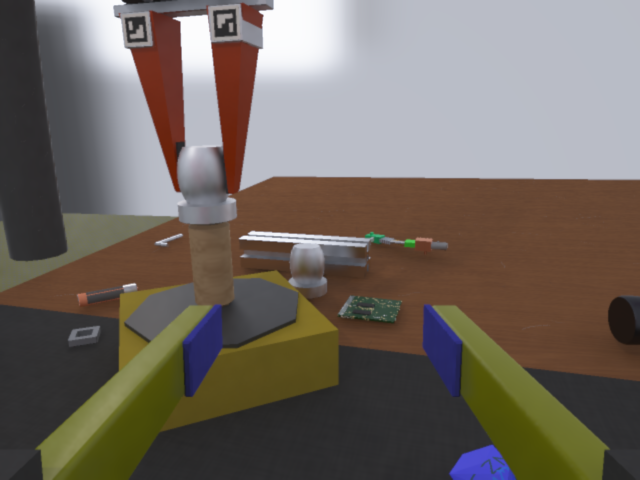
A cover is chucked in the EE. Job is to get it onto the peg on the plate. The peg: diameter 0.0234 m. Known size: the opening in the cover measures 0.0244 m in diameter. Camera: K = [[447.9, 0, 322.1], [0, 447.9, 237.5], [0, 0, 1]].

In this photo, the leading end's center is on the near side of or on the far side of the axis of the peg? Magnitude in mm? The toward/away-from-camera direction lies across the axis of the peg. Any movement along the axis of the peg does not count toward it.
Can't tell exactly from this view: somewhere between 3 mm to the near side and 9 mm to the far side. A closer look or another angle would help.
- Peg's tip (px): [208, 221]
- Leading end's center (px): [208, 218]
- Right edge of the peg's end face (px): [225, 220]
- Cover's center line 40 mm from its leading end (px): [202, 148]
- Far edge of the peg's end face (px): [208, 218]
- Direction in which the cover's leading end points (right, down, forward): [0.02, 0.97, 0.26]
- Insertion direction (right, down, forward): [0.02, 0.97, 0.26]
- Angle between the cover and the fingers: 0.0 degrees
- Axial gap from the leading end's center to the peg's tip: 2 mm
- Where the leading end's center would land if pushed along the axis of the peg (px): [208, 221]
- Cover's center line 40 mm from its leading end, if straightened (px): [202, 148]
